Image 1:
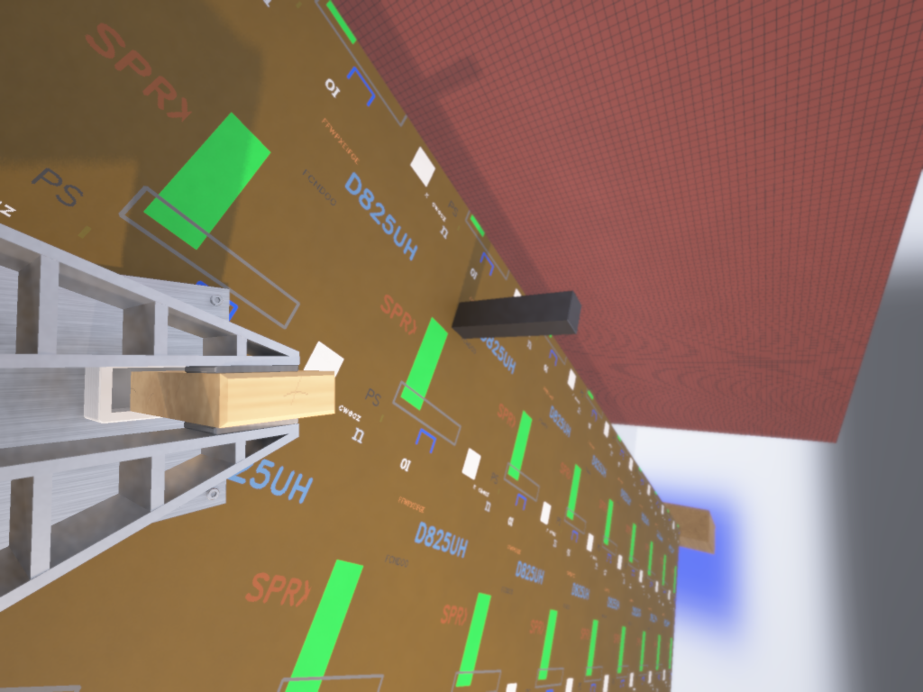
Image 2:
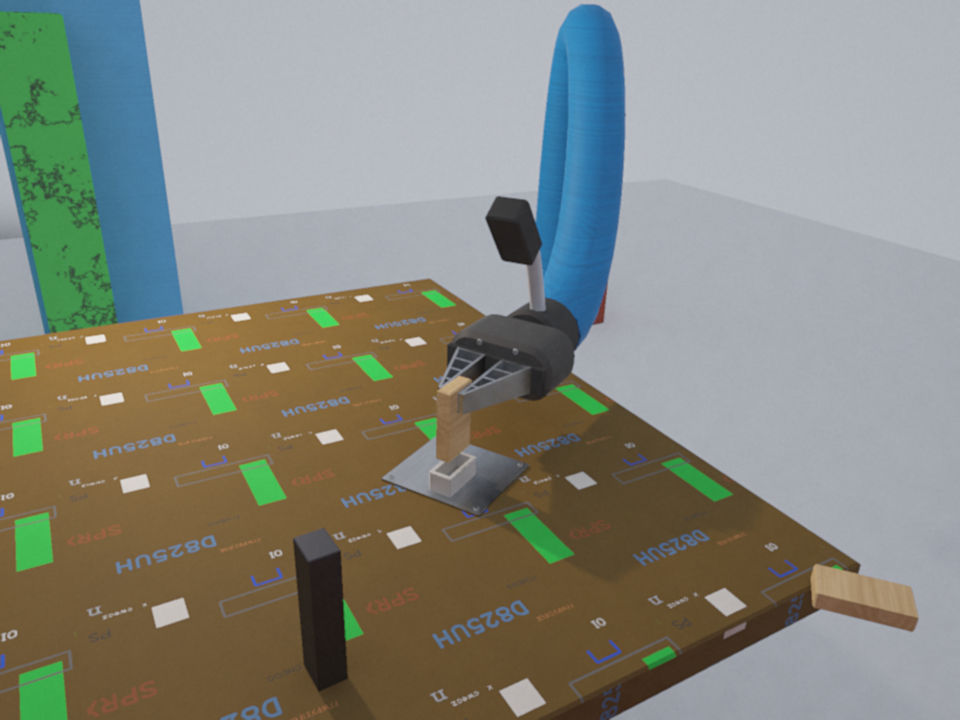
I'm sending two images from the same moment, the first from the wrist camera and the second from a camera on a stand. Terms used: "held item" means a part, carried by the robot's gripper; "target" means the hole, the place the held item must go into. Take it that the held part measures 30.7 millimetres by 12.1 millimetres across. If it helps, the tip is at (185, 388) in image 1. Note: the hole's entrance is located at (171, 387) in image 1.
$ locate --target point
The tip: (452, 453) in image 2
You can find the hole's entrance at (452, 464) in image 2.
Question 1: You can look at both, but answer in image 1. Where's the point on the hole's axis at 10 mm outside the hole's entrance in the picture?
(183, 388)
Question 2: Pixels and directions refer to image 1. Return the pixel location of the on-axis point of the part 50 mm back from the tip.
(263, 394)
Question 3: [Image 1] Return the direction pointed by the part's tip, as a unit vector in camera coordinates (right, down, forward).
[-0.81, 0.03, 0.59]
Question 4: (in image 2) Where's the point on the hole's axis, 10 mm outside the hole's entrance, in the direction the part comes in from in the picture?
(453, 453)
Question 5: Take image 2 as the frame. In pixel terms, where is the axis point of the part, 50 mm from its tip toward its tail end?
(454, 397)
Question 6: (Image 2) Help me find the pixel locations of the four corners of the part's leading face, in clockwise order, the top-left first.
(437, 459), (457, 443), (467, 447), (448, 463)
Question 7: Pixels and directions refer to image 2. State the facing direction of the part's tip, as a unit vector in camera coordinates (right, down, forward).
[-0.04, 0.91, 0.41]
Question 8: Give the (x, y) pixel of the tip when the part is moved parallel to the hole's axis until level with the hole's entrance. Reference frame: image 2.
(452, 464)
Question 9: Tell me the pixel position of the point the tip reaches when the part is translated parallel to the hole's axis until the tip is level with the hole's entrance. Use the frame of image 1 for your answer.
(173, 387)
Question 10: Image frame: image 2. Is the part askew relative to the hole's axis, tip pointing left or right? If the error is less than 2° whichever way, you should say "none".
none
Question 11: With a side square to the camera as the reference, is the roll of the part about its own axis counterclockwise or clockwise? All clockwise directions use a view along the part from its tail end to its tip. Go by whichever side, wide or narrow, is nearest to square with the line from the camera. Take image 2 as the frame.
clockwise
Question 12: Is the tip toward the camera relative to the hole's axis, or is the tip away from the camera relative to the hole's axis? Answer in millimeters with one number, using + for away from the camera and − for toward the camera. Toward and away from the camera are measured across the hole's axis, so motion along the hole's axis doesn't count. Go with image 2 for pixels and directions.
-0.5
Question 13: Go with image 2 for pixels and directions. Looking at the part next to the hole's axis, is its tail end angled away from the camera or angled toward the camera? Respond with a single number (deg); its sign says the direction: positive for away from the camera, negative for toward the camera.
0
